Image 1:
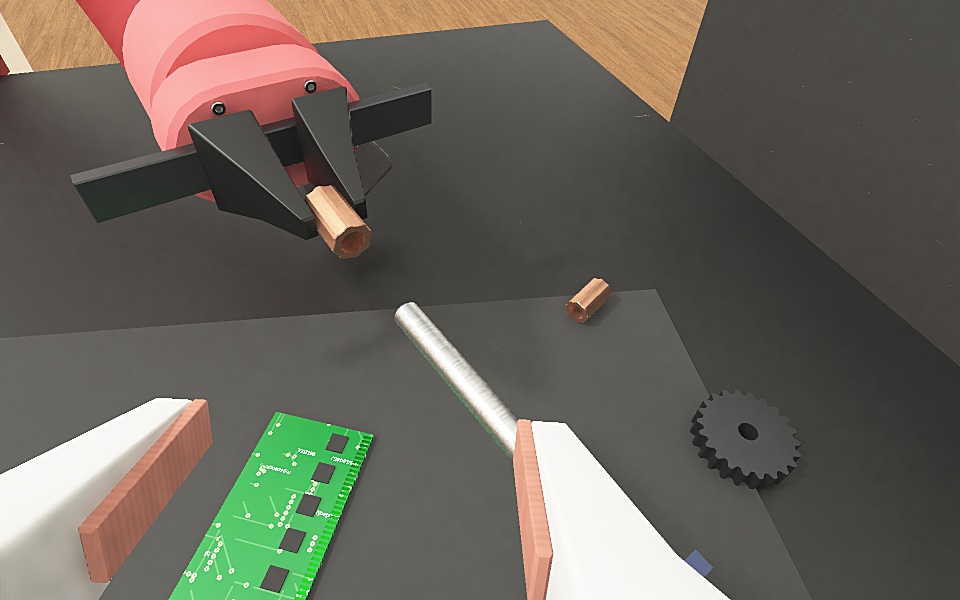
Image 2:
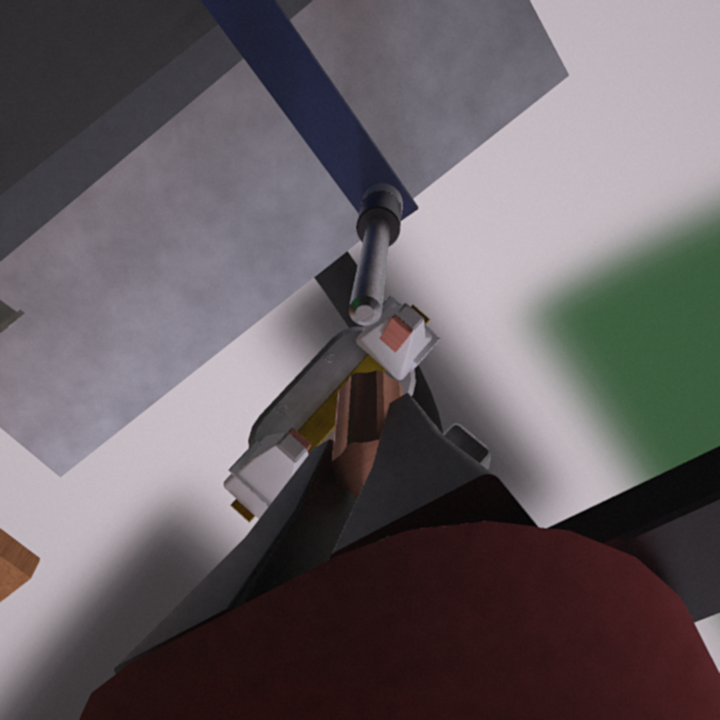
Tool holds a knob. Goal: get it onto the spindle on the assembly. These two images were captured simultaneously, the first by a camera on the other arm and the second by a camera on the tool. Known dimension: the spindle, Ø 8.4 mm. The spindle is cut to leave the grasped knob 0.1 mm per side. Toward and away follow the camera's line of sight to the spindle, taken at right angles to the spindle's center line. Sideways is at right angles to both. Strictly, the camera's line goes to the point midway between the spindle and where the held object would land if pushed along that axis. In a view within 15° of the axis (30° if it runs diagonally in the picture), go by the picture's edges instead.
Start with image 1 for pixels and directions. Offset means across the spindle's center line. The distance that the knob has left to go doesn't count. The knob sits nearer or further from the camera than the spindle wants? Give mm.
Nearer, 6.2 mm.
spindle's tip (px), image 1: (403, 309)
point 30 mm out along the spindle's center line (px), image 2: (355, 376)
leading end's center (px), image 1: (353, 242)
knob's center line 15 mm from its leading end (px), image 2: (370, 440)
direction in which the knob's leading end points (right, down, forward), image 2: [0.00, -0.51, 0.86]
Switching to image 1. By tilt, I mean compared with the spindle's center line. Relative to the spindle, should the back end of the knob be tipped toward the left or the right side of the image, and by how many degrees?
Toward the left side, 3 degrees
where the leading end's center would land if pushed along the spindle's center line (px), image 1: (400, 295)
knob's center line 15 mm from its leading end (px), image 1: (333, 216)
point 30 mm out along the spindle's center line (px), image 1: (356, 255)
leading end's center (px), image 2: (371, 397)
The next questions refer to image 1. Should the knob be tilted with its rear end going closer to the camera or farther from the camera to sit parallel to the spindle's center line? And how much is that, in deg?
1° farther
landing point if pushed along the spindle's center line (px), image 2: (378, 334)
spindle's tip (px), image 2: (364, 313)
